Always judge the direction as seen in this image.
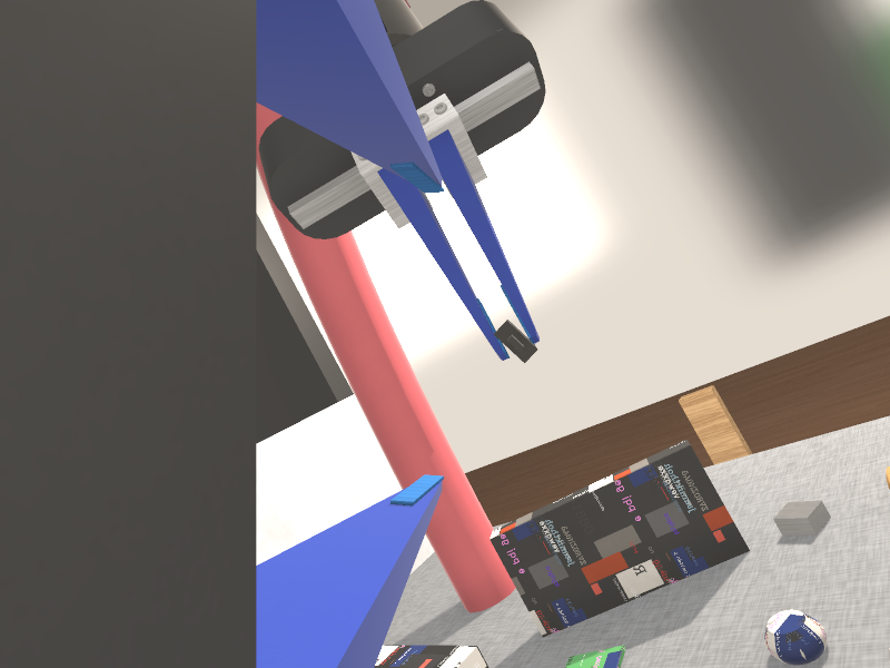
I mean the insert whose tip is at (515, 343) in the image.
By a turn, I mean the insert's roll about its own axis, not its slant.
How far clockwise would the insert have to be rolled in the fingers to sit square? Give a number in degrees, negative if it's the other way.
18.1
